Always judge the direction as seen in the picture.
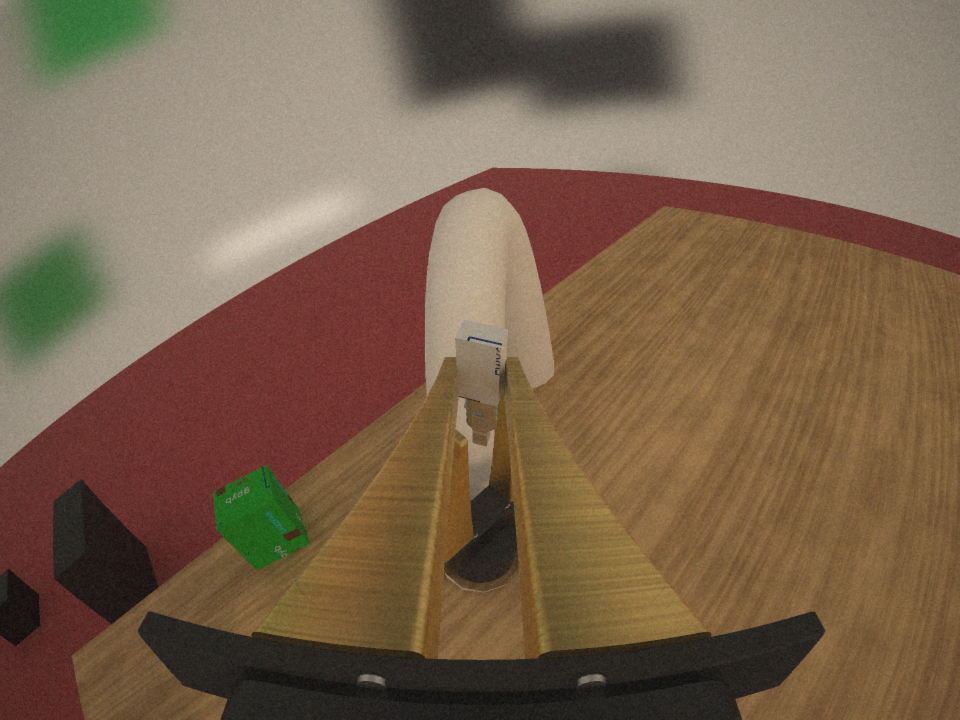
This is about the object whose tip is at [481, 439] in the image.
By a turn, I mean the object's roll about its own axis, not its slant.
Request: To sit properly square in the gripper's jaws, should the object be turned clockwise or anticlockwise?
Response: anticlockwise
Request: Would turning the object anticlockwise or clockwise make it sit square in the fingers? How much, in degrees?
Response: 17.3 degrees anticlockwise
